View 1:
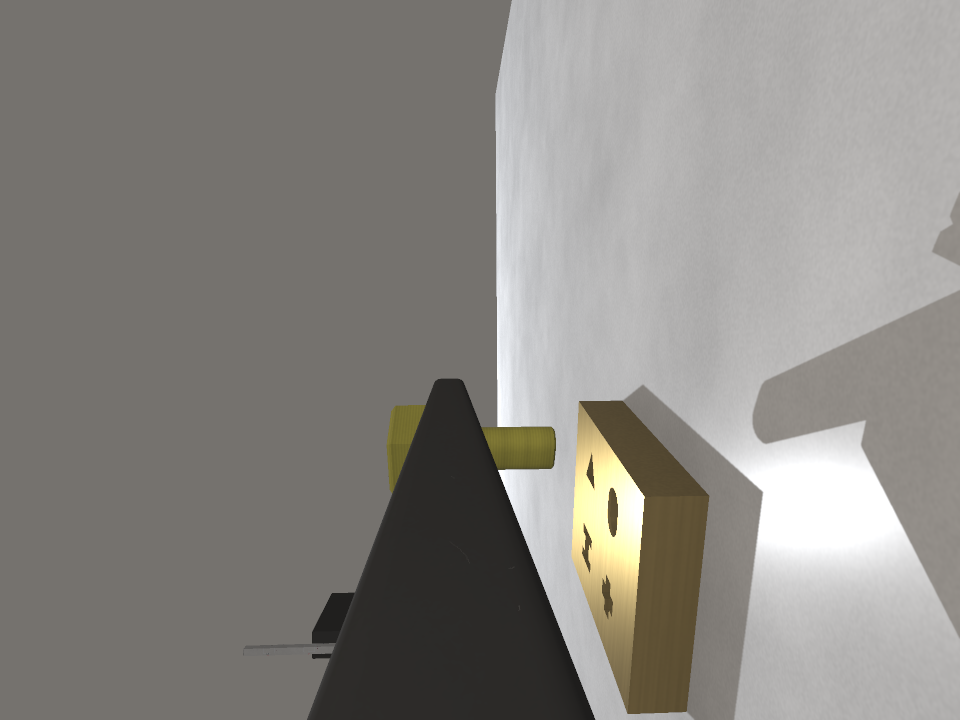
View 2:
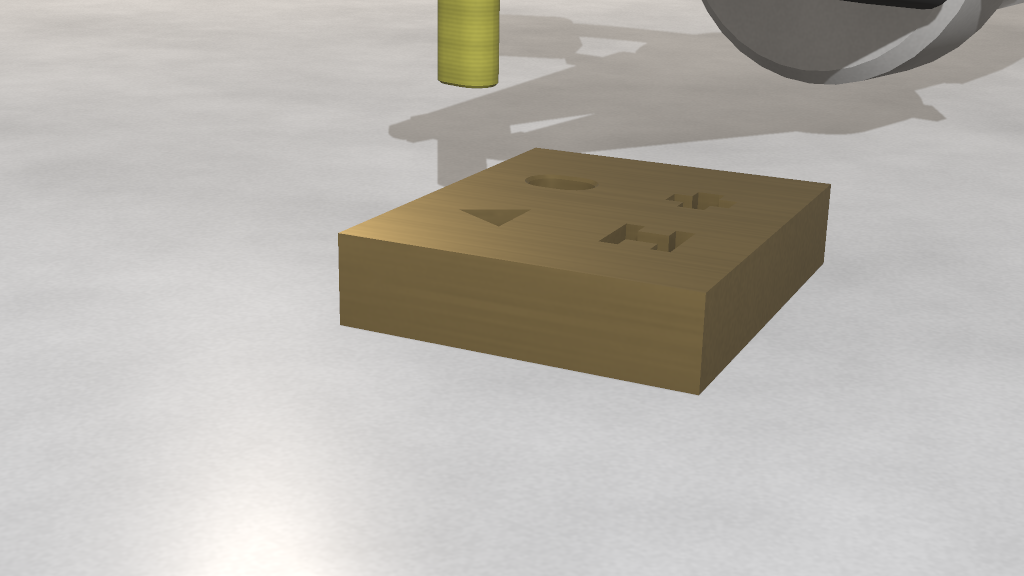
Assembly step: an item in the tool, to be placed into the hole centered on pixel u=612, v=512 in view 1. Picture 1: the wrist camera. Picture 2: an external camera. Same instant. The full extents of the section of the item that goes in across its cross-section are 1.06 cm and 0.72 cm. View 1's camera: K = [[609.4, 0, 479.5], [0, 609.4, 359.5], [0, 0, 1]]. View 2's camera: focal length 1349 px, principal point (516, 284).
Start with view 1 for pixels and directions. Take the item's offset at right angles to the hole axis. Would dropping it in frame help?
Yes
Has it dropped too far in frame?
No
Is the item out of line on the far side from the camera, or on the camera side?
On the camera side, 5 mm.
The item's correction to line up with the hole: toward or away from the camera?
Away
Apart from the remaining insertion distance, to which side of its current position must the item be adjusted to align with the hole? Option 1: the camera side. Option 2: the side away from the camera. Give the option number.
2
